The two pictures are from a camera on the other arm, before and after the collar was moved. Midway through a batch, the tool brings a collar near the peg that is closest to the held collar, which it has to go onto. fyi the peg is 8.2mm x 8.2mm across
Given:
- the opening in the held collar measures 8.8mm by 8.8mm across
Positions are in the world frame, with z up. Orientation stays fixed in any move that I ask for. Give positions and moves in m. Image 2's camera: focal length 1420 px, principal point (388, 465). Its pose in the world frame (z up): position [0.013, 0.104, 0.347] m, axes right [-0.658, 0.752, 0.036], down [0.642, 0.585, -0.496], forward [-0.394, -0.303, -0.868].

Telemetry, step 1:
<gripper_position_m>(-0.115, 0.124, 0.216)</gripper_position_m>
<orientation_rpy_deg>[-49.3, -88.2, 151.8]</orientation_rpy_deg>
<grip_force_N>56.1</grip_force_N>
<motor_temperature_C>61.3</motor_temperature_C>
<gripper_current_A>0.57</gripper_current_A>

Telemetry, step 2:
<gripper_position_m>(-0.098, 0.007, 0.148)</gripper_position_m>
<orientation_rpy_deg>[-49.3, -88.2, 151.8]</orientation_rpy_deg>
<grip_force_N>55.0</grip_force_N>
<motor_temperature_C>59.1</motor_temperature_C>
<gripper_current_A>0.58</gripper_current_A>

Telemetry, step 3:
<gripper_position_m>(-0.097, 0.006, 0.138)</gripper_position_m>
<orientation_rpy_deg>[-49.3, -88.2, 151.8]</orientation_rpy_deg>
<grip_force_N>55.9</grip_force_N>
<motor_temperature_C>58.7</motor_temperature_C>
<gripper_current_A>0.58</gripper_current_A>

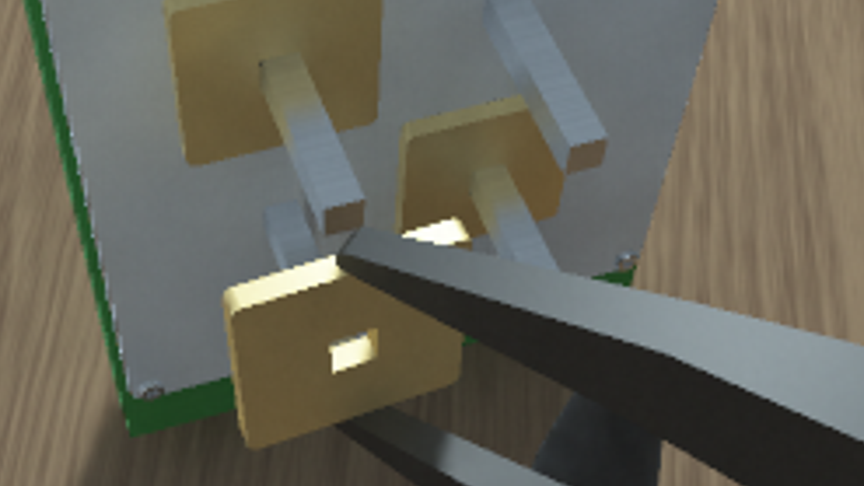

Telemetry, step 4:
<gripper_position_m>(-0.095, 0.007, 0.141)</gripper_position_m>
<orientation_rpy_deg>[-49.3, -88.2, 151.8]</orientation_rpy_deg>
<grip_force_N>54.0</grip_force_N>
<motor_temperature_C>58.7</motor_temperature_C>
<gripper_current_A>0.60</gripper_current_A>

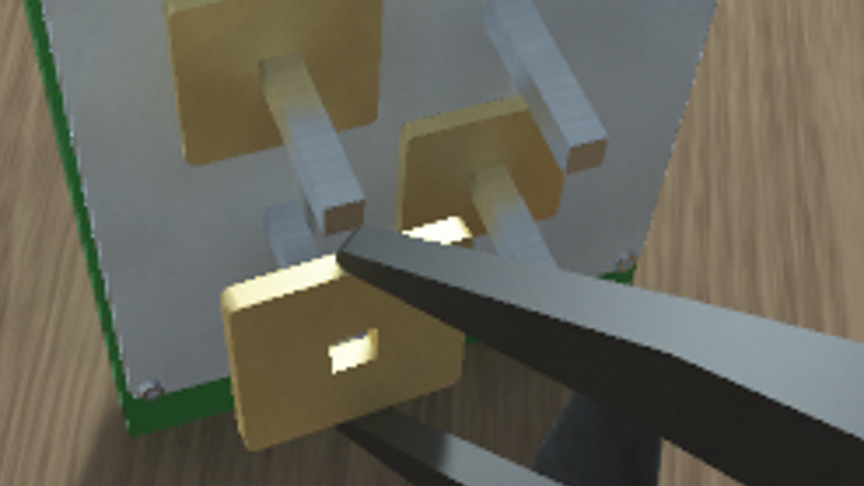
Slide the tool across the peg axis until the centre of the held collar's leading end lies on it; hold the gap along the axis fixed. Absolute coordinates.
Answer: (-0.103, 0.012, 0.136)

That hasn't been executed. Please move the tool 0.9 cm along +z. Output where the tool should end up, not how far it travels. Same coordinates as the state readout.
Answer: (-0.095, 0.007, 0.150)
